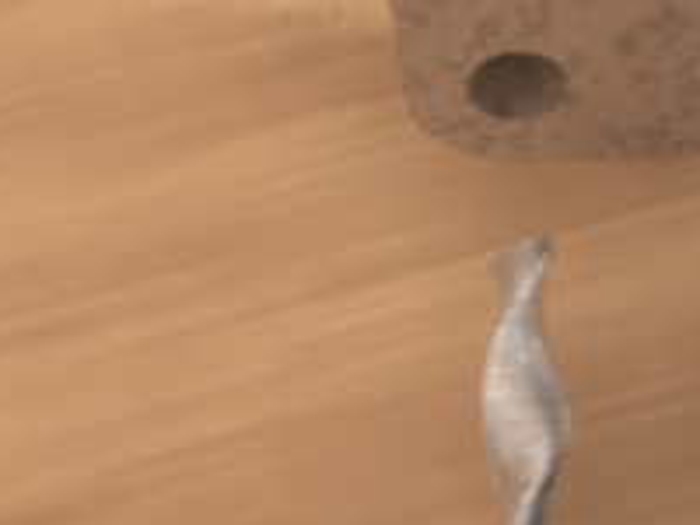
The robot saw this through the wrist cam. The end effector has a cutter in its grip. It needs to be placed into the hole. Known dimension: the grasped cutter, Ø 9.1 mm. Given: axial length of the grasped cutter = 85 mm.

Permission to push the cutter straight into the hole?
Yes. It's lined up and straight, so push it straight in.
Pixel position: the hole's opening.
(518, 88)
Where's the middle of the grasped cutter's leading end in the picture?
(522, 256)
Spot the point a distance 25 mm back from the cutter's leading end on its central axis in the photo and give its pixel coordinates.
(528, 486)
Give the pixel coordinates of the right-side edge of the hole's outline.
(569, 87)
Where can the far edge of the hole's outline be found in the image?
(519, 121)
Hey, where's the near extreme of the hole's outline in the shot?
(517, 51)
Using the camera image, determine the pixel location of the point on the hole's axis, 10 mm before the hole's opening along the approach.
(520, 170)
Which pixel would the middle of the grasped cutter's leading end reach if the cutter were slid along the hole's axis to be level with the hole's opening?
(518, 88)
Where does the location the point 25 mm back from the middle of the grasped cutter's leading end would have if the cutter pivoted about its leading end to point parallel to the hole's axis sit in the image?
(528, 486)
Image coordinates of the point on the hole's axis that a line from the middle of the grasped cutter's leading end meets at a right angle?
(522, 256)
